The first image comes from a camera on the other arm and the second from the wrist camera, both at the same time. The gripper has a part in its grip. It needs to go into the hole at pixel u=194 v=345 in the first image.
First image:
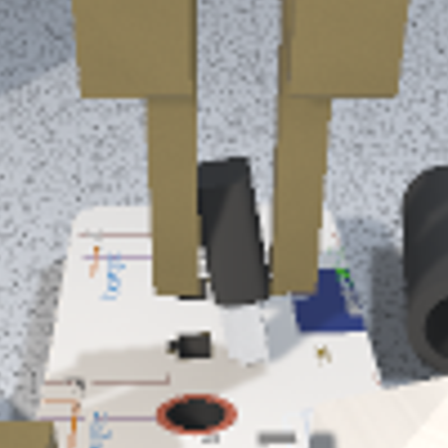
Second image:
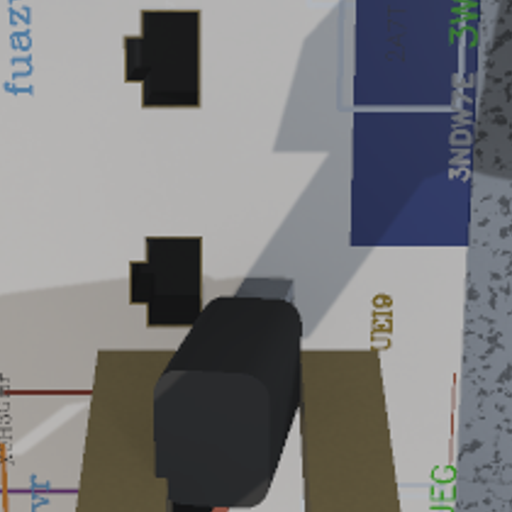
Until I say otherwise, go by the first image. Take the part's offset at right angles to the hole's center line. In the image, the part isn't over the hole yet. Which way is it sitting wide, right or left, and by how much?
Right, 13.1 mm
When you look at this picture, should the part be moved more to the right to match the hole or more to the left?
left
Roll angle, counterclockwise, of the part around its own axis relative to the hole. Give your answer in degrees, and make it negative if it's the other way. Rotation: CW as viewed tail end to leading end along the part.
0
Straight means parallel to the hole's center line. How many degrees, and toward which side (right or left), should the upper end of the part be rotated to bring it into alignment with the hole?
10° to the right
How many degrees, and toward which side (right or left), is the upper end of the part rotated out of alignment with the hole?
10° to the left
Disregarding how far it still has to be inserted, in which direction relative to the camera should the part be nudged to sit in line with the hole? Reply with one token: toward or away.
away
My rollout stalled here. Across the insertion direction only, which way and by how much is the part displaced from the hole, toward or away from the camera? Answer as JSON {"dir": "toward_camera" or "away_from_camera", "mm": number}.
{"dir": "toward_camera", "mm": 4.4}
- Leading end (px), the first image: [253, 350]
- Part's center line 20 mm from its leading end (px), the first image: [238, 269]
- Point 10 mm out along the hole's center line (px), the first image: [193, 305]
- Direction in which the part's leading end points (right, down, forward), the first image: [0.14, 0.86, 0.49]
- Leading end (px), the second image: [269, 319]
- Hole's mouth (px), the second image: [174, 282]
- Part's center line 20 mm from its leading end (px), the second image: [245, 368]
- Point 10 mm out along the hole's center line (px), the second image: [170, 303]
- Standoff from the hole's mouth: 1.1 mm
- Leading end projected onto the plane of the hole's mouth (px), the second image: [269, 316]
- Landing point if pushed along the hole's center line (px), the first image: [253, 354]
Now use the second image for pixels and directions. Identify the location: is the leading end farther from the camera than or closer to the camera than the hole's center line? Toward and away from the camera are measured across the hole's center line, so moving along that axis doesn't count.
Farther
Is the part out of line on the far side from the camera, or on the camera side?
On the far side from the camera, 4.3 mm.
